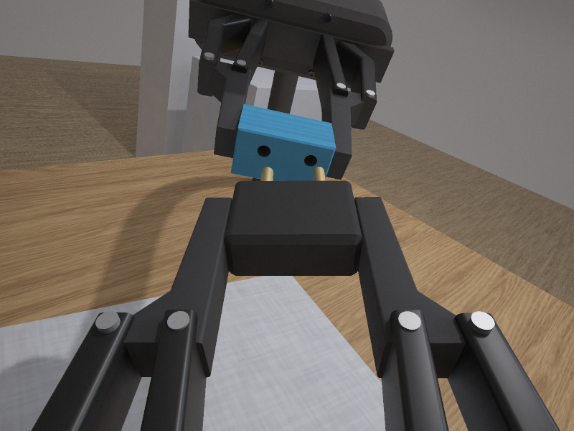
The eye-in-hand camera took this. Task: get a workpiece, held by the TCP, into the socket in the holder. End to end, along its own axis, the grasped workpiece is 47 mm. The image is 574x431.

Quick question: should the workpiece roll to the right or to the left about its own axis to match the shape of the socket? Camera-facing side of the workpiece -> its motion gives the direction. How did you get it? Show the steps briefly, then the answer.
Across its leading end, its midline runs from (262, 171) to (324, 171)
Matched to the socket, that would run from (262, 165) to (322, 177)
So it's rolled about 13° to the left
Final answer: Right
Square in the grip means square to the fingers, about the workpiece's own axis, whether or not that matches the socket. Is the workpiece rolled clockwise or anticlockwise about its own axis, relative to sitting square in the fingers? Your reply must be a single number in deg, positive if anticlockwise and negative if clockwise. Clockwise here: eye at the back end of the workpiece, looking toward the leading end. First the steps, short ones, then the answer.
Across its leading end, its midline runs from (262, 171) to (324, 171)
Square in the fingers, that would run from (262, 171) to (324, 171)
So it's rolled about 0°
Final answer: 0
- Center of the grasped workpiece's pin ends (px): (293, 171)
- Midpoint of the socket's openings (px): (287, 156)
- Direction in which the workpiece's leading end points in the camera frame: [0.01, -0.63, 0.78]
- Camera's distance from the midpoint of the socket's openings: 15.5 cm
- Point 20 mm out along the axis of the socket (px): (286, 184)
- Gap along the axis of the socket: 11.2 mm
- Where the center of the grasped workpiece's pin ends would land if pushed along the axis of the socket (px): (292, 156)
